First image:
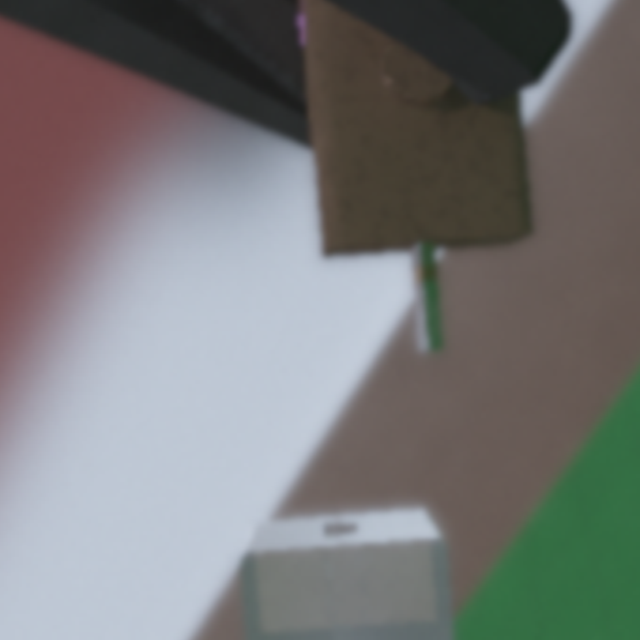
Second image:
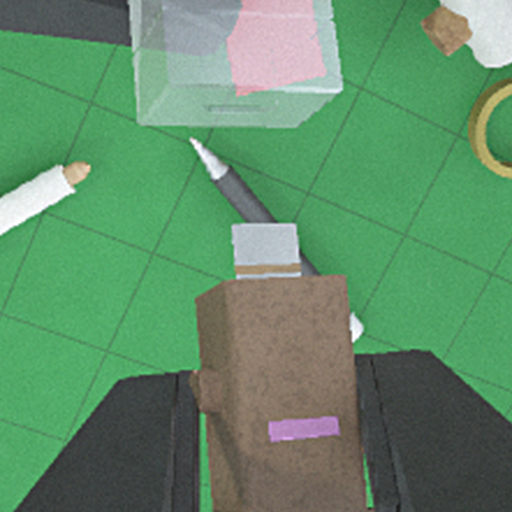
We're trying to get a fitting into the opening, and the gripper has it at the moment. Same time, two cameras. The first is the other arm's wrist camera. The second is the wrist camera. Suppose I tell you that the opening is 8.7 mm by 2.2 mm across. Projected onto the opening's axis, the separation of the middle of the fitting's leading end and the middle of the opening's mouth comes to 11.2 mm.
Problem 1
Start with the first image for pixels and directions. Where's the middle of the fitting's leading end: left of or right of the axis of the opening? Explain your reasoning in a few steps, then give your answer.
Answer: Tip at (431, 351), opening at (341, 528)
Gap along the axis ≈ 11.2 mm
Pushed straight in, it lands at (443, 514)
Its miss has a component of 102.8 px right
Scale that way ≈ 14.88 px/mm
Offset = 102.8 / 14.88 = 6.9 mm
Final answer: Right
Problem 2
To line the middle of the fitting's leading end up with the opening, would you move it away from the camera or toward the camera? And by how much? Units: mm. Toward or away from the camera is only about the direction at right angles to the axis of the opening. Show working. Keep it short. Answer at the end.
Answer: The first image: tip at (431, 351), opening at (341, 528)
The second image: tip at (262, 224), opening at (238, 109)
Let g be the gap along the axis, d the offset away from the first image's camera, and s the offset to the right in the first image
s ≈ 6.9 mm
In the first image it looks 11.5 mm out along the axis: 0.99 g + 0.11 d = 11.5
In the second image it looks 1.3 mm across the axis (right is positive): 0.92 d - 0.39 s = 1.3
Solving: g = 11.1 mm, d = 4.3 mm
Final answer: 4.3 mm toward
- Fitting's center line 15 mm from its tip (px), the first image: (413, 133)
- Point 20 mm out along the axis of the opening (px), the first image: (317, 225)
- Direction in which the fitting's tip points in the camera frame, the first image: [0.08, 0.99, 0.15]
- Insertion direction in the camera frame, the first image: [0.08, 0.99, 0.15]
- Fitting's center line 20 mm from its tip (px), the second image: (279, 402)
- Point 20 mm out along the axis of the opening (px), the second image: (256, 293)
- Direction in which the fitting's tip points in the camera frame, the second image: [-0.08, -0.99, 0.14]
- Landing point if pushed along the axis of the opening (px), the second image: (252, 130)
